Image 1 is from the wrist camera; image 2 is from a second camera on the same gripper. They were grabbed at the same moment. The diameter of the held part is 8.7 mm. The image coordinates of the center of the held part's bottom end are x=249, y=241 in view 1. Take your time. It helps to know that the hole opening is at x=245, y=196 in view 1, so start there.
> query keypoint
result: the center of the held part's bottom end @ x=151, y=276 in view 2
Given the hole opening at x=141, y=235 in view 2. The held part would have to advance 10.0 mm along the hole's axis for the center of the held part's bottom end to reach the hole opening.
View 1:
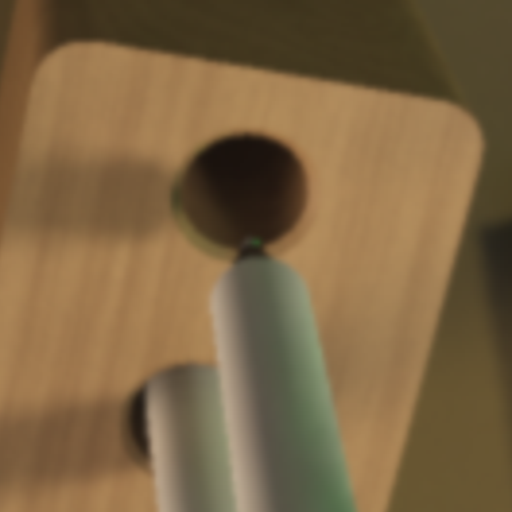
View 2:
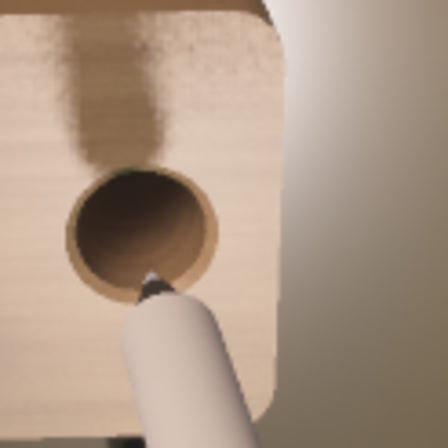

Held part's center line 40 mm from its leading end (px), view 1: x=287, y=456
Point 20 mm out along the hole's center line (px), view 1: x=267, y=291
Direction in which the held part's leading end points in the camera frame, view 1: [0.03, -0.28, 0.96]
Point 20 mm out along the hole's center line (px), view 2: x=163, y=334
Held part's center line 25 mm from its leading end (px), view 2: x=190, y=404
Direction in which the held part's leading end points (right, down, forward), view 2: [-0.06, -0.28, 0.96]
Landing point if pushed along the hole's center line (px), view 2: x=141, y=229
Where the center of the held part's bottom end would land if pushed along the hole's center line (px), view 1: x=239, y=196

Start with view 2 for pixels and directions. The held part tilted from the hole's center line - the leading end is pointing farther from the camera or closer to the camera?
Farther

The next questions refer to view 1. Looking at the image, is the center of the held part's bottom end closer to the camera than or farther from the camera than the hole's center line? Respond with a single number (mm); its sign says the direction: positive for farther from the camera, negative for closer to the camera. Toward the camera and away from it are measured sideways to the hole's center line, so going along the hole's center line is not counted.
0
